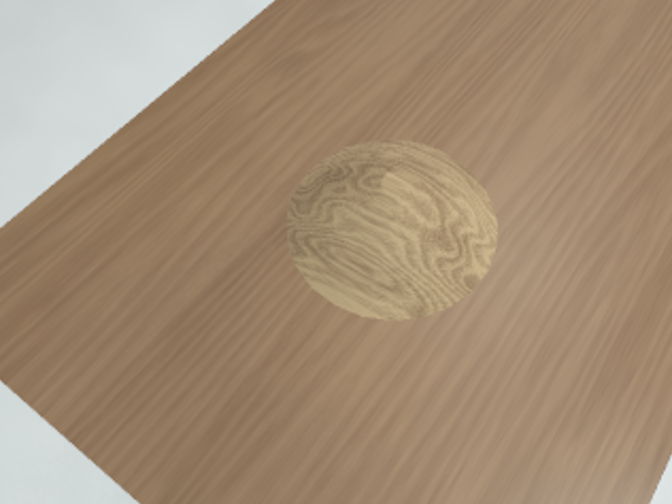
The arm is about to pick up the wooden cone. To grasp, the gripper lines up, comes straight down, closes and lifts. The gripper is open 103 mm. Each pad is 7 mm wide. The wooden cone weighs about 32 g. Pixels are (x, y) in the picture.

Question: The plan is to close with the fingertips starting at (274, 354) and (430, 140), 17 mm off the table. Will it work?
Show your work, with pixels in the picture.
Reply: Way in: clear.
The fingers overlap it by 8 mm from their tips.
They meet a corner or a slope.
That's too steep for friction to hold.
Answer: No.
